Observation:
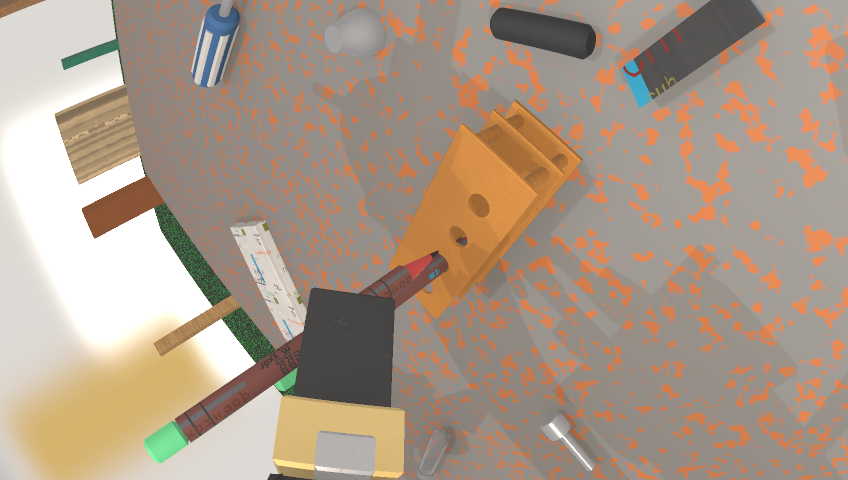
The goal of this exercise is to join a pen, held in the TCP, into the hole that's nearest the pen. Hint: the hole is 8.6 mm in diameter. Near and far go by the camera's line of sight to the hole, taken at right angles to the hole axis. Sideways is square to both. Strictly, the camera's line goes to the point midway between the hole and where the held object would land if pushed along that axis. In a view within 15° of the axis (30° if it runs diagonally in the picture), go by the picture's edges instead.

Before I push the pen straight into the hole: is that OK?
Yes. It's lined up and straight, so push it straight in.
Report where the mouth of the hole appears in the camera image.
(457, 236)
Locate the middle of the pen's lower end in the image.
(438, 251)
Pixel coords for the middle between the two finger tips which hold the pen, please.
(350, 313)
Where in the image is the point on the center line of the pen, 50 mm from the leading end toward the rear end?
(325, 331)
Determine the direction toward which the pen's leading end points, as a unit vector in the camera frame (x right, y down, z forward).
[0.67, -0.45, 0.59]
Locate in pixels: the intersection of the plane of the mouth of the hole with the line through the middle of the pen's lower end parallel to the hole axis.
(457, 237)
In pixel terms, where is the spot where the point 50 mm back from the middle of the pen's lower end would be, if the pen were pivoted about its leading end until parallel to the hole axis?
(325, 331)
